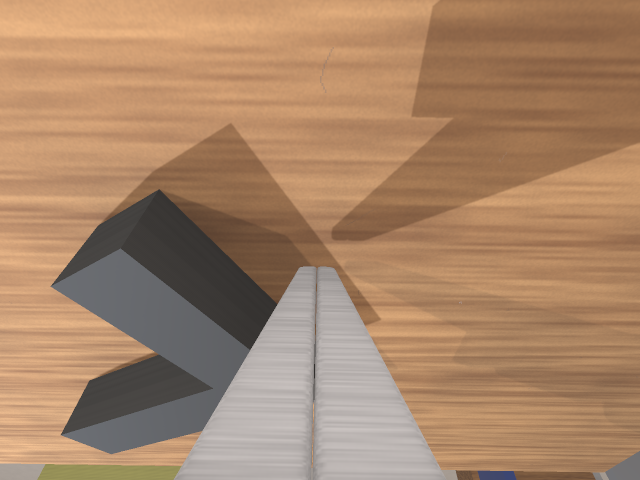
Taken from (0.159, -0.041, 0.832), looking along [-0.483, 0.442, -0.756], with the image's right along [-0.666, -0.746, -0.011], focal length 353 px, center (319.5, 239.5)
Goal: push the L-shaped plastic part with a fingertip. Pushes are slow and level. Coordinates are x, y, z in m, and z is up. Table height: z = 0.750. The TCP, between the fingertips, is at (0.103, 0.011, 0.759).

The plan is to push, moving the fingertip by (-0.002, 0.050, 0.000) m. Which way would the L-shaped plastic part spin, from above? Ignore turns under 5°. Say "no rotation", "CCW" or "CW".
no rotation

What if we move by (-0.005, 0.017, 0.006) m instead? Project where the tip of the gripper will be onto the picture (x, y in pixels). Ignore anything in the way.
(285, 317)
